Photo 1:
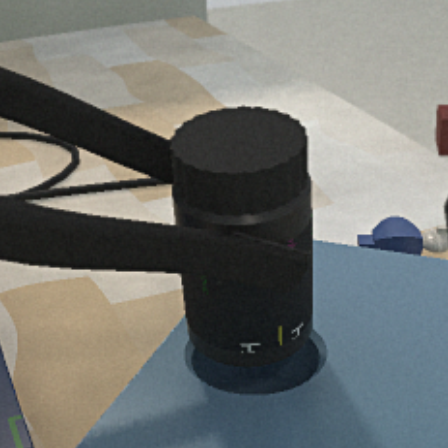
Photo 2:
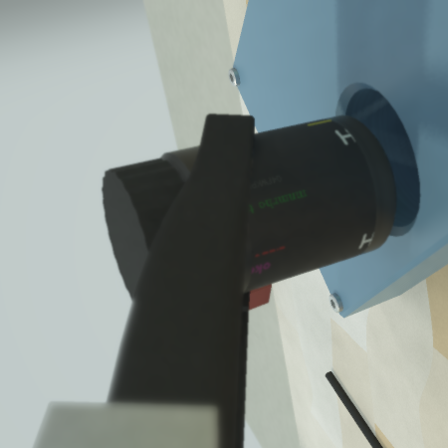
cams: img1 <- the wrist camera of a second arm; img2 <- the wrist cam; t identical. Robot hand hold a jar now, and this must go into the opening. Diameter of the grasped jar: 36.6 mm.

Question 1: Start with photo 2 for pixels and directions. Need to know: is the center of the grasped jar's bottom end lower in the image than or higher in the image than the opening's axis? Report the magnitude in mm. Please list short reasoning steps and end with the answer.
Leading end at x=358, y=182, opening at x=373, y=161
Gap along the axis ≈ 4.9 mm
Pushed straight in, it lands at x=373, y=177
Its miss has a component of 15.2 px toward the bottom of the picture
Scale that way ≈ 3.78 px/mm
Offset = 15.2 / 3.78 = 4.0 mm
Final answer: lower, 4.0 mm
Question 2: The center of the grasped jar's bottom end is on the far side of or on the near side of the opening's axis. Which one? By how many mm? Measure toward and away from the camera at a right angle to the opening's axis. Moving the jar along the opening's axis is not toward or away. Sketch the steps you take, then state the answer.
Photo 2: leading end at x=358, y=182, opening at x=373, y=161
Photo 1: leading end at x=250, y=328, opening at x=255, y=351
Let g be the gap along the axis, d the offset away from photo 2's camera, and s the offset downward in photo 2
s ≈ 4.0 mm
In photo 2 it looks 5.6 mm out along the axis: 0.89 g + 0.45 d - 0.01 s = 5.6
In photo 1 it looks -1.5 mm across the axis (right is positive): 0.6 d - 0.8 s = -1.5
Solving: g = 4.9 mm, d = 2.8 mm
Final answer: far side, 2.8 mm
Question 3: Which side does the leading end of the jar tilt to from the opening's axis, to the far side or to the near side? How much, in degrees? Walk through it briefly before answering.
If it were straight, the jar would be seen about 65° from end-on
It's seen about 57° from end-on
Its tail end leans 65 - 57 = 8° to the near side, so its leading end points to the far side
Final answer: far side, 8°
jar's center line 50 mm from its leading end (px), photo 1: x=241, y=183
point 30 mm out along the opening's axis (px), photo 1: x=254, y=260
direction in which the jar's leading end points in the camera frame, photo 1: [0.07, 0.85, 0.52]
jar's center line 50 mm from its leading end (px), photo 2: x=182, y=230
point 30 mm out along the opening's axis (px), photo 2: x=270, y=196
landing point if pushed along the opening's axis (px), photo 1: x=250, y=342
